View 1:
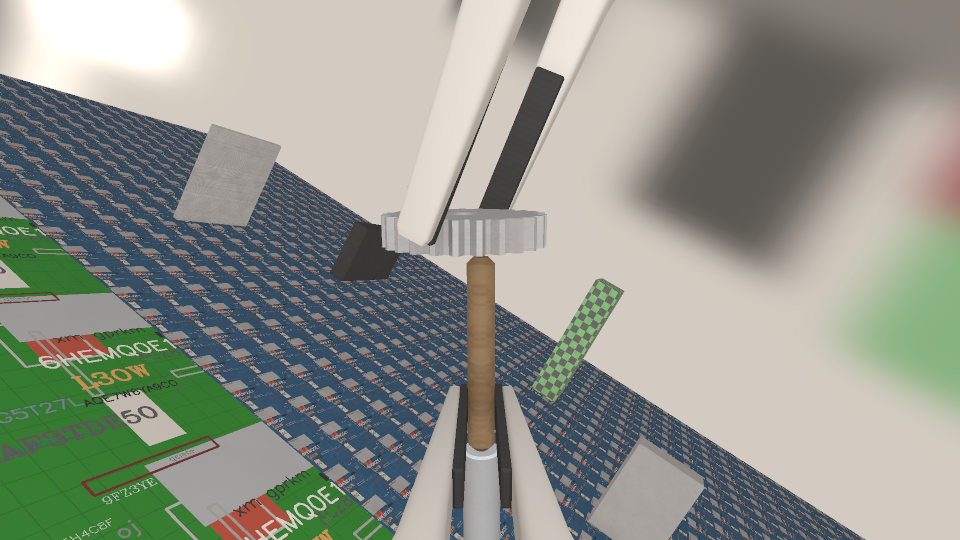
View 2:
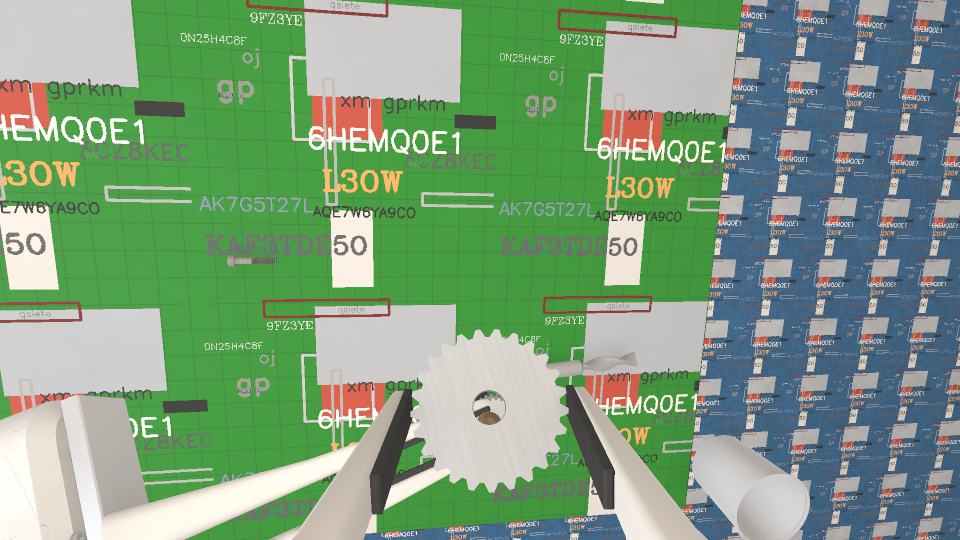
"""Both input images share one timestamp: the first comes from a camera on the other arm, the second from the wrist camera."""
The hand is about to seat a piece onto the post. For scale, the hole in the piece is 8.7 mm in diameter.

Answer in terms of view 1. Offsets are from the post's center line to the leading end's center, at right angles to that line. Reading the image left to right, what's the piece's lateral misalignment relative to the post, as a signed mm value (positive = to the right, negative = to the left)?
-4.0 mm
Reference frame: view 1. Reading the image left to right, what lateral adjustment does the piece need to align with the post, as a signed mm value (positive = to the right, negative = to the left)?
+4.0 mm
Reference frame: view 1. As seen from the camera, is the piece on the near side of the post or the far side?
far
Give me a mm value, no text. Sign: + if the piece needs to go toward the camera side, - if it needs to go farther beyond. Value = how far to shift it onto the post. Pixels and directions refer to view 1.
1.8
